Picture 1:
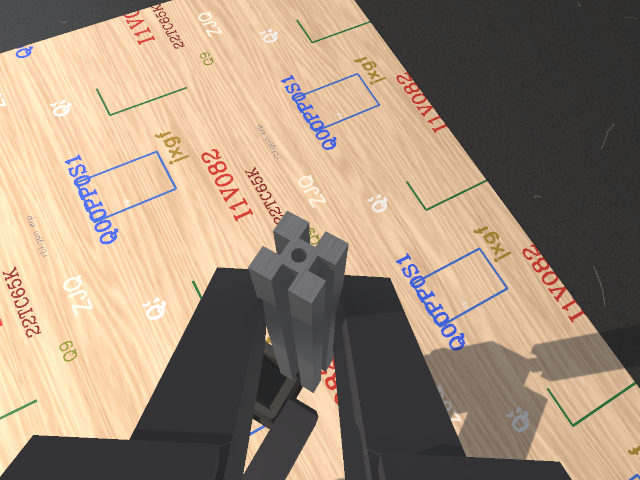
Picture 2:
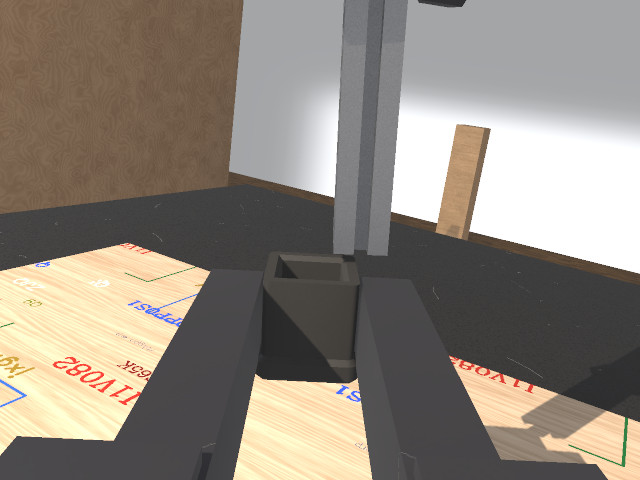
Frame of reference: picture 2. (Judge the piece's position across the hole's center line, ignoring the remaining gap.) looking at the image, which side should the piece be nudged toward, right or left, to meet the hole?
left
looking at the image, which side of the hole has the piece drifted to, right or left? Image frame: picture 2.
right
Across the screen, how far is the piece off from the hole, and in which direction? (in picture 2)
12.8 mm to the right
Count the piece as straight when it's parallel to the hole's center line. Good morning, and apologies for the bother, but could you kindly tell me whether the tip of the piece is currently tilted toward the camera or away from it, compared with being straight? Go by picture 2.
Away
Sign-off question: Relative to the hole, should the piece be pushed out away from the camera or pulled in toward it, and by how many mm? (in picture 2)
In toward the camera, 12.1 mm
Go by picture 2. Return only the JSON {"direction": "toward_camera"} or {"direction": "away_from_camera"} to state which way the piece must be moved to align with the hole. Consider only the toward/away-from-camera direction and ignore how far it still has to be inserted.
{"direction": "toward_camera"}
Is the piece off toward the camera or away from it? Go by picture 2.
away
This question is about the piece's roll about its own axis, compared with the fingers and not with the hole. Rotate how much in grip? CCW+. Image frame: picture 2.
+28.0°
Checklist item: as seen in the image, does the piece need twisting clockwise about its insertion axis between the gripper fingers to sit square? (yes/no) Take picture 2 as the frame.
No
